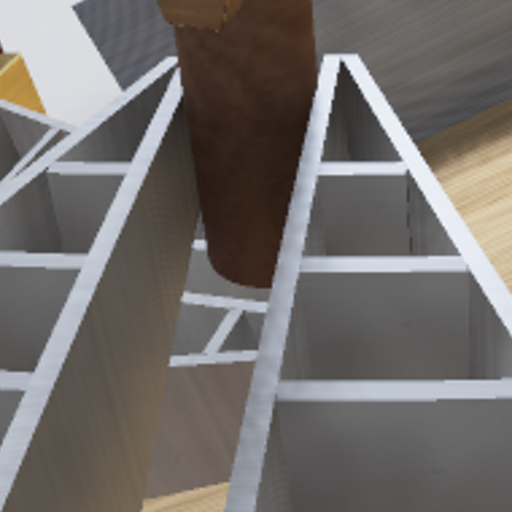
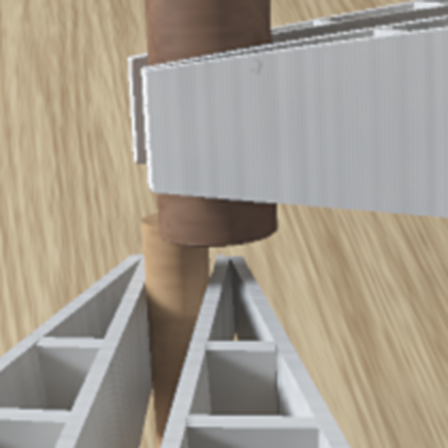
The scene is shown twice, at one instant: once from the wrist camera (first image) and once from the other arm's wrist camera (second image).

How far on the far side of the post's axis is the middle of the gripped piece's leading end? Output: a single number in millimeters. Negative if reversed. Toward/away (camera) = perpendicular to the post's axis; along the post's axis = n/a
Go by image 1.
-1.3

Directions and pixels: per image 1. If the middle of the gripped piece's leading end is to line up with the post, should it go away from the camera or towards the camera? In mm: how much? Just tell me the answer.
away, 1.3 mm

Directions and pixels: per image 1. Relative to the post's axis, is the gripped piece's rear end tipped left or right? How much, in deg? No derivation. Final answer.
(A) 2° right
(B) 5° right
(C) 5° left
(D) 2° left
A
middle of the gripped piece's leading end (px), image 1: (270,250)
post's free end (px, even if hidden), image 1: (389,238)
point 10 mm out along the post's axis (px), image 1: (380,162)
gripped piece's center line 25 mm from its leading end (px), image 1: (245,42)
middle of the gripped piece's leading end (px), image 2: (218,232)
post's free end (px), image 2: (174,219)
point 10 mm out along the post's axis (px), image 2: (171,137)
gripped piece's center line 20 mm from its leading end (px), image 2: (209,49)
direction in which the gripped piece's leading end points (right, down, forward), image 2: [0.03, 0.98, 0.21]
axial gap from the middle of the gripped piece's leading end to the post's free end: 1.4 mm
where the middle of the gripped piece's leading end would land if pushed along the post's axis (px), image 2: (219,245)
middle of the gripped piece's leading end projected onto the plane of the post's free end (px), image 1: (272,261)

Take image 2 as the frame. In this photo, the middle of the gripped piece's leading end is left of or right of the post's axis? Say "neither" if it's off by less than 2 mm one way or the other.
right

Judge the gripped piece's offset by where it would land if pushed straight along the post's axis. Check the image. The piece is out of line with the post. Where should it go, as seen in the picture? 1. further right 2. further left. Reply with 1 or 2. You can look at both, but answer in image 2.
2
